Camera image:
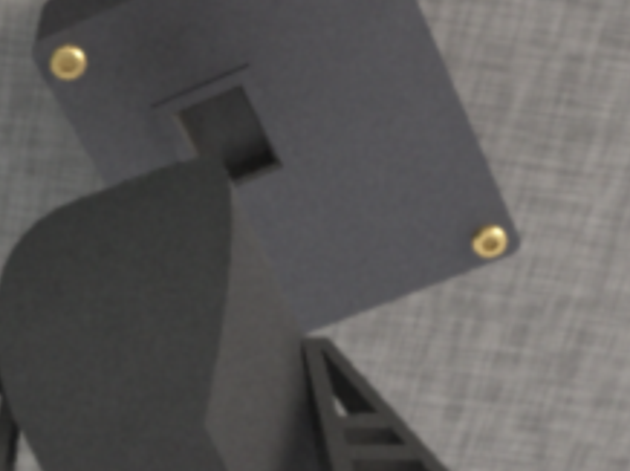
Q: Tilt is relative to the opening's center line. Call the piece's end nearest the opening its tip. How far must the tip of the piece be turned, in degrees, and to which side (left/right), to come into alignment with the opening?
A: 3 degrees, left

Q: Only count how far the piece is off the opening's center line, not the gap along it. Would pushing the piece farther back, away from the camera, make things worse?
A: Yes

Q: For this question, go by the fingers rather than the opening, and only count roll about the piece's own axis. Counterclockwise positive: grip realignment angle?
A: -23°

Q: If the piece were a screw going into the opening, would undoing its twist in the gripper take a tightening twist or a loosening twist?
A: It would take a tightening twist of 23 degrees.

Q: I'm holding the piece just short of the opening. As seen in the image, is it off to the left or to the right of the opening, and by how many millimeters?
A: To the left, 10.8 mm
